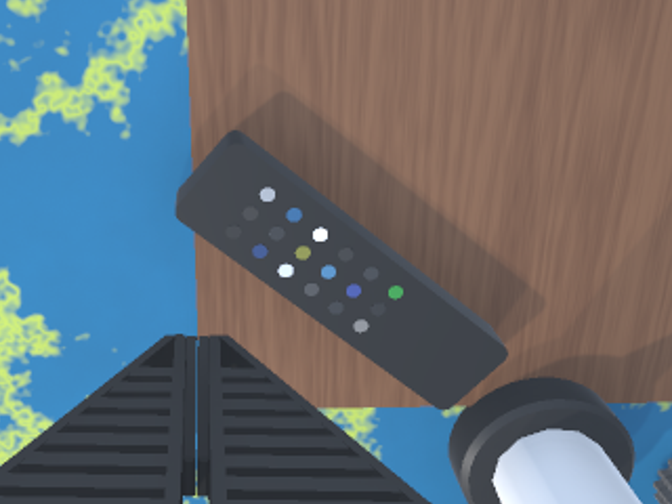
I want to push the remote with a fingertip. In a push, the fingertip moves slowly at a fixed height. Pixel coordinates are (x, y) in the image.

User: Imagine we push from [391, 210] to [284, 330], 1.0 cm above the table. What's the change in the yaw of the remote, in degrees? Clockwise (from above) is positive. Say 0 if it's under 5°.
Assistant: -40
